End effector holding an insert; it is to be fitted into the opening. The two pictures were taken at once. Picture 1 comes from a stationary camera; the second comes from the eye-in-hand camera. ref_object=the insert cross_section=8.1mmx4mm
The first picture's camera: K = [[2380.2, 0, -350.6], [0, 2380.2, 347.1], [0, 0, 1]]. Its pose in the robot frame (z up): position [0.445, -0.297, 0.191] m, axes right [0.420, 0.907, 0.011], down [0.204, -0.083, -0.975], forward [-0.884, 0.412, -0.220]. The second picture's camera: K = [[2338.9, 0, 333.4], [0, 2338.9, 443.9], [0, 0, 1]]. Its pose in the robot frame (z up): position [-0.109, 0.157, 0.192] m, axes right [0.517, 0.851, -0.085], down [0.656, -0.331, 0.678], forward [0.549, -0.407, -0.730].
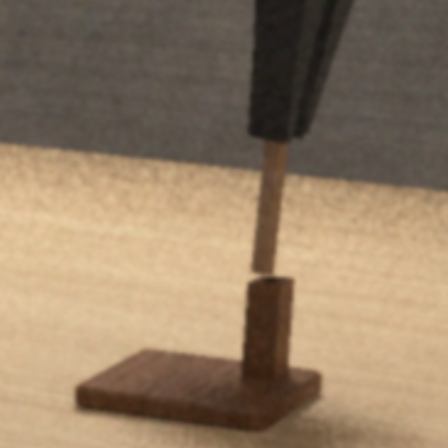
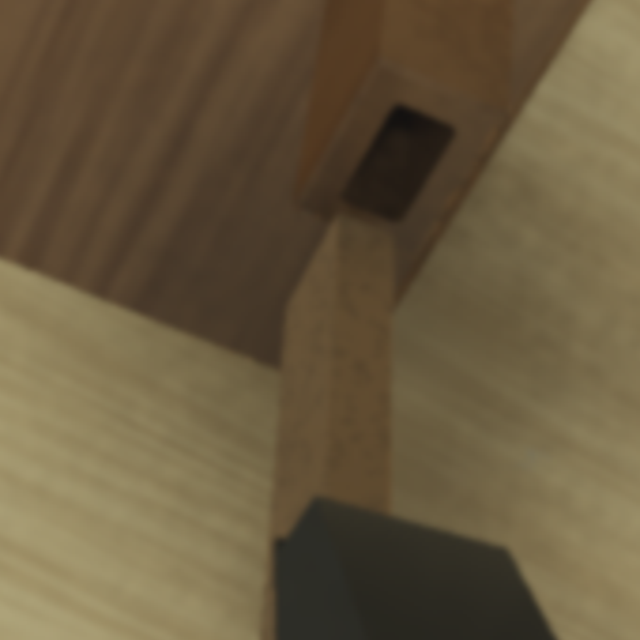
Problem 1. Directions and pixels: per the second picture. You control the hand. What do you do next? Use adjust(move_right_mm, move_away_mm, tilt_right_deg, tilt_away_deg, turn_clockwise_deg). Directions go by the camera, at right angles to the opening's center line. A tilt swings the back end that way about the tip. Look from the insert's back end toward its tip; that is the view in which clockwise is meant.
adjust(2.8, -6.7, -3, 7, 0)

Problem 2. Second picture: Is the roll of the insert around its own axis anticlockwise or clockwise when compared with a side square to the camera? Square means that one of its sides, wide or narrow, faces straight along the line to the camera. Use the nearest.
clockwise

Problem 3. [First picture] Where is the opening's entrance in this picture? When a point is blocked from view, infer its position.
(271, 279)

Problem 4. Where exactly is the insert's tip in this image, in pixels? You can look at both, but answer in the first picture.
(262, 273)

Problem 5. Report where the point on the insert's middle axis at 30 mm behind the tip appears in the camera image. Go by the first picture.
(275, 157)

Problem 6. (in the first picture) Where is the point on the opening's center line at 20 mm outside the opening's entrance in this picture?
(276, 203)

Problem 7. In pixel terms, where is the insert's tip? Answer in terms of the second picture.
(339, 272)

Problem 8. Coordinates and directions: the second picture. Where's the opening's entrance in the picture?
(397, 164)

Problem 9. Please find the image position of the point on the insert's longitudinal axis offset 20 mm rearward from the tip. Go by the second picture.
(330, 461)

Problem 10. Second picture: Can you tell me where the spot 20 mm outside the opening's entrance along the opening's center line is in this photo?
(374, 377)

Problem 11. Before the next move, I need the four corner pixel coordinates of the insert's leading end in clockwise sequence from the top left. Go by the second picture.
(338, 210), (396, 234), (341, 332), (284, 309)

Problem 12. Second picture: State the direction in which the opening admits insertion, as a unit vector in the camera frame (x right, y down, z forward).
[0.09, -0.68, 0.73]

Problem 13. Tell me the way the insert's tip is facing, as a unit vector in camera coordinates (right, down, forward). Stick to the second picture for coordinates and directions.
[0.03, -0.59, 0.81]

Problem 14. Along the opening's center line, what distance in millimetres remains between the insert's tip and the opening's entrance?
2.8 mm

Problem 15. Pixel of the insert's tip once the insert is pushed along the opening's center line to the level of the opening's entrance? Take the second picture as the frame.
(343, 244)

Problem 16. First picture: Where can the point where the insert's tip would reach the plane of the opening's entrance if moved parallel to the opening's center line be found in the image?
(261, 284)
